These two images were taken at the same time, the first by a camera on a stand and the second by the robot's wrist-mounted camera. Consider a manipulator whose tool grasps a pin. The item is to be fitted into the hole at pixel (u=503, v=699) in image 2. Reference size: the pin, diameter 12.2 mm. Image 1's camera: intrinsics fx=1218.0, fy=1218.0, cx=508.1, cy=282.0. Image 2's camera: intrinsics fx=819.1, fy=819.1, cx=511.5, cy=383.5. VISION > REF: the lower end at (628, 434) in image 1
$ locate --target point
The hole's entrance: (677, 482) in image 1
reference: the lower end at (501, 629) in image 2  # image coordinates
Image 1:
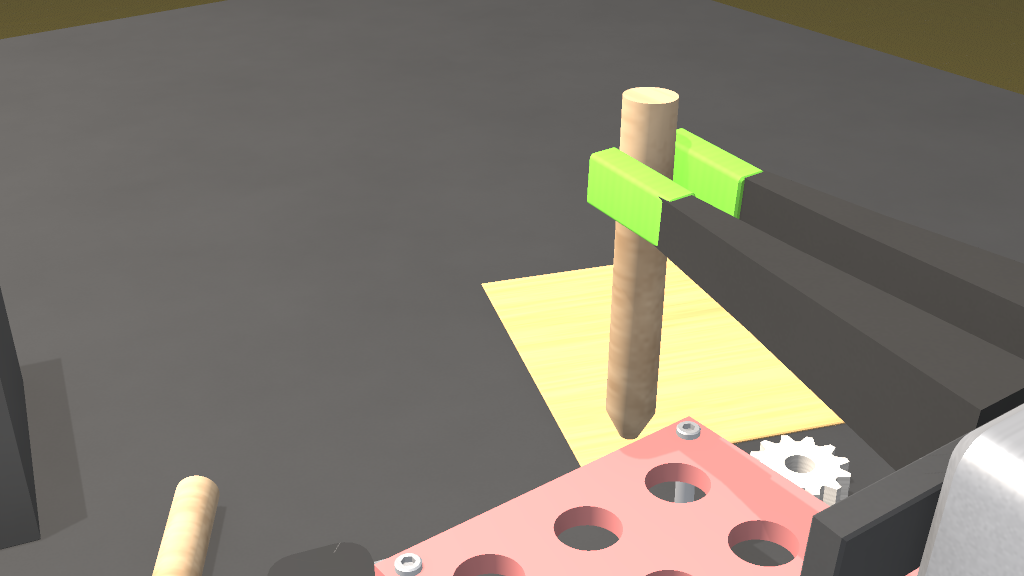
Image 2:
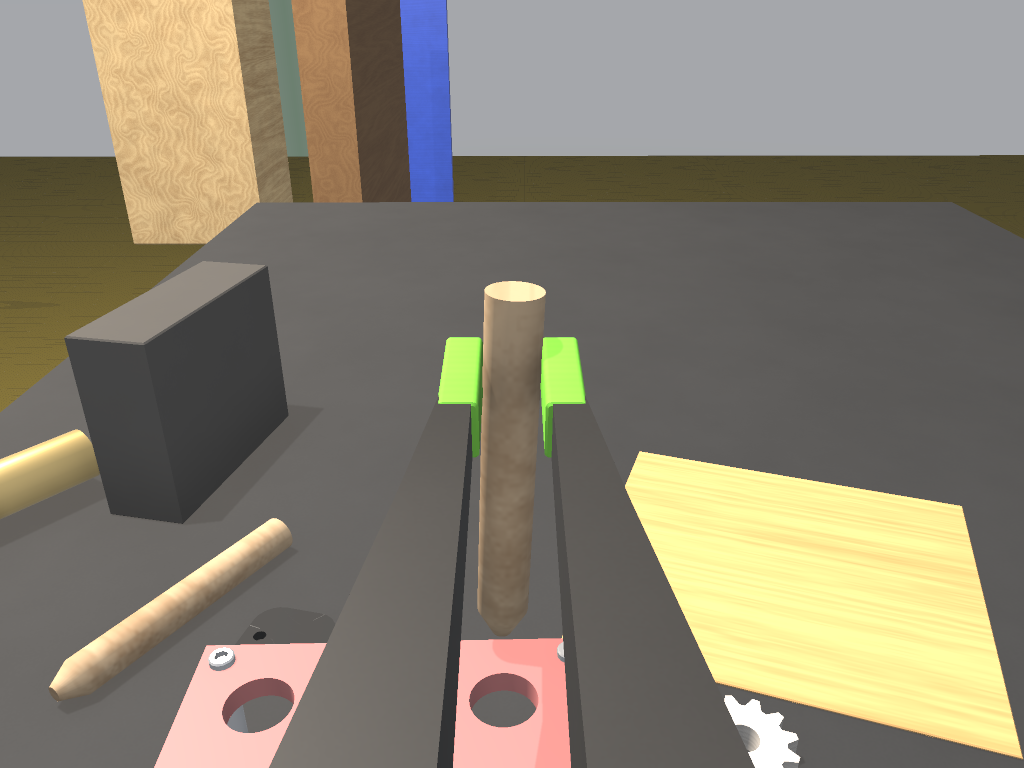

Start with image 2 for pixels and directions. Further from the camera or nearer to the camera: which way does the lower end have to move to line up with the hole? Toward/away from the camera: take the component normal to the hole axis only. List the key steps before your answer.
Image 2: lower end at (501, 629), hole at (503, 699)
Image 1: lower end at (628, 434), hole at (677, 482)
Let g be the gap along the axis, d the offset away from image 2's camera, and s the offset to the right in image 2
s ≈ -0.3 mm
In image 2 it looks 15.9 mm out along the axis: 0.68 g + 0.73 d = 15.9
In image 1 it looks -12.6 mm across the axis (right is positive): -0.71 d + 0.71 s = -12.6
Solving: g = 4.7 mm, d = 17.4 mm
So: Nearer
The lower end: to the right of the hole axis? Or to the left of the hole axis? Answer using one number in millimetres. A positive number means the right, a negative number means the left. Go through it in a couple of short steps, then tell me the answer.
Lower end at (501, 629), hole at (503, 699)
Gap along the axis ≈ 4.3 mm
Pushed straight in, it lands at (501, 643)
Its miss has a component of 1.2 px to the left
Scale that way ≈ 4.22 px/mm
Offset = 1.2 / 4.22 = 0.3 mm
So: -0.3
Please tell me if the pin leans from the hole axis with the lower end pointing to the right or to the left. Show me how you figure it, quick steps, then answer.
Lower end at (501, 629)
50 mm back along its center line: (508, 452)
If it were straight, that would be at (499, 453)
The difference has a component of 9.2 px to the right
At about 4.59 px/mm, that's 9.2 / 4.59 = 2.0 mm
Its upper end leans asin(2.0 / 50) = 2° that way, so its lower end points to the left
So: Left
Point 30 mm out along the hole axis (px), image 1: (683, 376)
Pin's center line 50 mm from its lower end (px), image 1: (640, 251)
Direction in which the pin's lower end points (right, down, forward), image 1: [-0.01, 0.90, 0.44]
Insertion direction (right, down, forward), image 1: [0.02, 0.88, 0.47]
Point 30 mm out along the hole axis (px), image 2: (502, 595)
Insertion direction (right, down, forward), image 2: [0.00, 0.90, 0.44]
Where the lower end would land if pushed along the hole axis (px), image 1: (628, 448)
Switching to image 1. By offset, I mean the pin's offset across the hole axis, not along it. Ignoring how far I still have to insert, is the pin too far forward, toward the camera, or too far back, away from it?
It's too far back.
